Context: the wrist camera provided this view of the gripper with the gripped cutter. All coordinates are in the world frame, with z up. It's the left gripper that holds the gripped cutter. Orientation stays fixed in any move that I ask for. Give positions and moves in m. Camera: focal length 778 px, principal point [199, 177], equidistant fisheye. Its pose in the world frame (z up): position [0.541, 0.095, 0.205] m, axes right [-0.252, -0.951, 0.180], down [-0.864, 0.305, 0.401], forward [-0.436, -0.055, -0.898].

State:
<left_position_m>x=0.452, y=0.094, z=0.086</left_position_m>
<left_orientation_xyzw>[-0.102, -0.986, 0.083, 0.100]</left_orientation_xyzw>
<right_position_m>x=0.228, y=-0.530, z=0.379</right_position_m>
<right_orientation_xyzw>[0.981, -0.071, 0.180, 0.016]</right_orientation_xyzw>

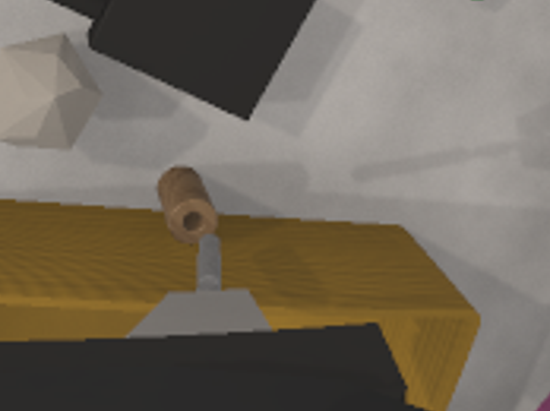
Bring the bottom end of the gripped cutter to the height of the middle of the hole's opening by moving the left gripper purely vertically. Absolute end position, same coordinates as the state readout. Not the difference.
x=0.452, y=0.094, z=0.072
